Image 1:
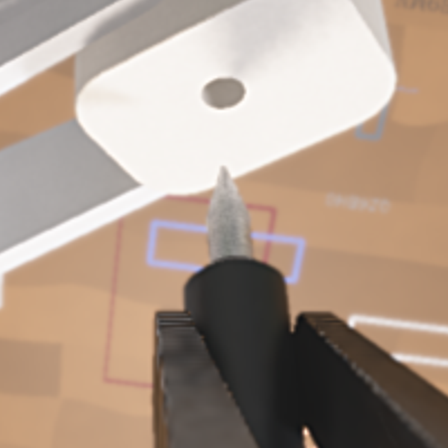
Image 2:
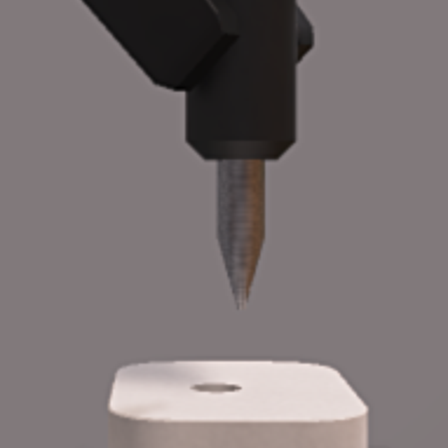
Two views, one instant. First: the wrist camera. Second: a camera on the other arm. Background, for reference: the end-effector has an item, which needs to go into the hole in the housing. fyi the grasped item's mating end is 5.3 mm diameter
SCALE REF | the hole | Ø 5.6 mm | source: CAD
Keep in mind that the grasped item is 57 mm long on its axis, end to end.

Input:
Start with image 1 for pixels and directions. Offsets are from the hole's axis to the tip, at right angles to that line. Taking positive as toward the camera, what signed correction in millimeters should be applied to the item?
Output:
+3 mm
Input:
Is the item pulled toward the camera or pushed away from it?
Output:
pushed
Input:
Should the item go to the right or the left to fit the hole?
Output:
It should go to the right.
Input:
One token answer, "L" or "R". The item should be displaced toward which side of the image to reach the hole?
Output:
R
